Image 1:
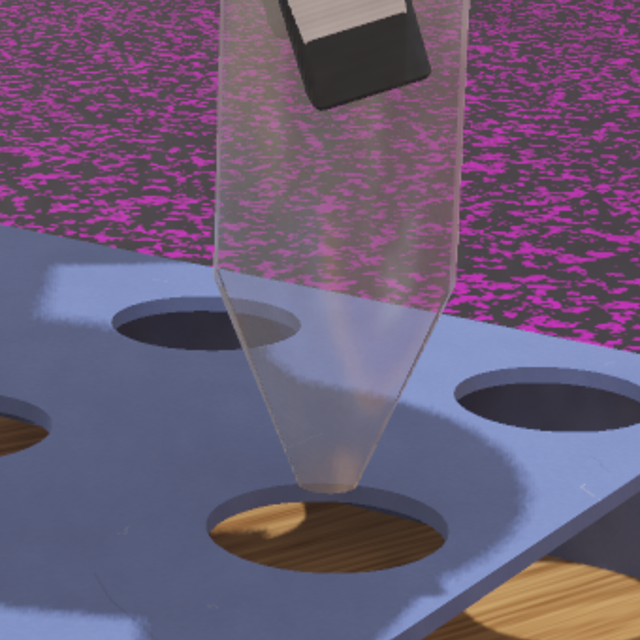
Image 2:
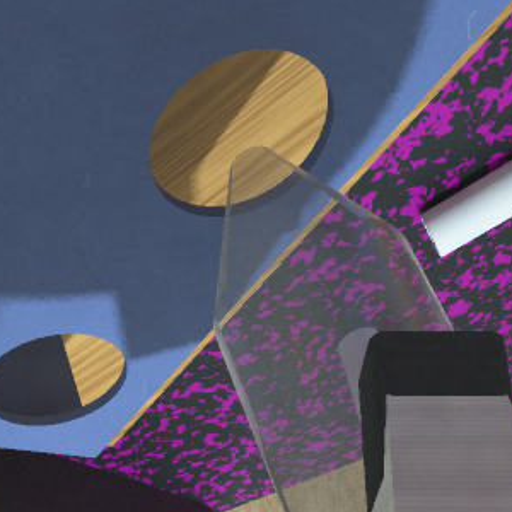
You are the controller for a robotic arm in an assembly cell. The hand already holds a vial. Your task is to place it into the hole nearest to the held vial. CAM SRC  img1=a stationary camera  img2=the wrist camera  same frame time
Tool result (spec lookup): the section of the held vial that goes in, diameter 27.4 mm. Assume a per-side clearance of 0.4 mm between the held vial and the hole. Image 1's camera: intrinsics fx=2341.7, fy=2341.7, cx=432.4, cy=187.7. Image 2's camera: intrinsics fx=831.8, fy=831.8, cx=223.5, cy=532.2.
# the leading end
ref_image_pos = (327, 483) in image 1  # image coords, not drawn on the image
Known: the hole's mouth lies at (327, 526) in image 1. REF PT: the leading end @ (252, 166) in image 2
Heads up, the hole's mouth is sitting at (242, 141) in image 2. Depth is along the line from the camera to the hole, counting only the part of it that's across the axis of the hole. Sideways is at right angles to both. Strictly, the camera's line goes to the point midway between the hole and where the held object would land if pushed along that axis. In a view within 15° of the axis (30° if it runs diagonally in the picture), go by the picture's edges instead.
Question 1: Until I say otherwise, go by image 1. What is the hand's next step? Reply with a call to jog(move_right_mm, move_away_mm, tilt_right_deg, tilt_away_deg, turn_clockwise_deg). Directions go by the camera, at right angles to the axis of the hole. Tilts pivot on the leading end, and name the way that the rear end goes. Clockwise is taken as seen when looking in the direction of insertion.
jog(0.2, -0.1, 0, 0, 0)
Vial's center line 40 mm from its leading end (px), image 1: (339, 144)
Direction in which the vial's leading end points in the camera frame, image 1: [-0.04, 0.97, 0.23]
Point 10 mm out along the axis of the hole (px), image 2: (264, 190)
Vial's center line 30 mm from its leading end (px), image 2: (326, 329)
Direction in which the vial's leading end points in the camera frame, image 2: [-0.31, -0.87, 0.38]
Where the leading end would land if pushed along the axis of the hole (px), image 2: (241, 141)
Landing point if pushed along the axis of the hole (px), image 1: (325, 525)
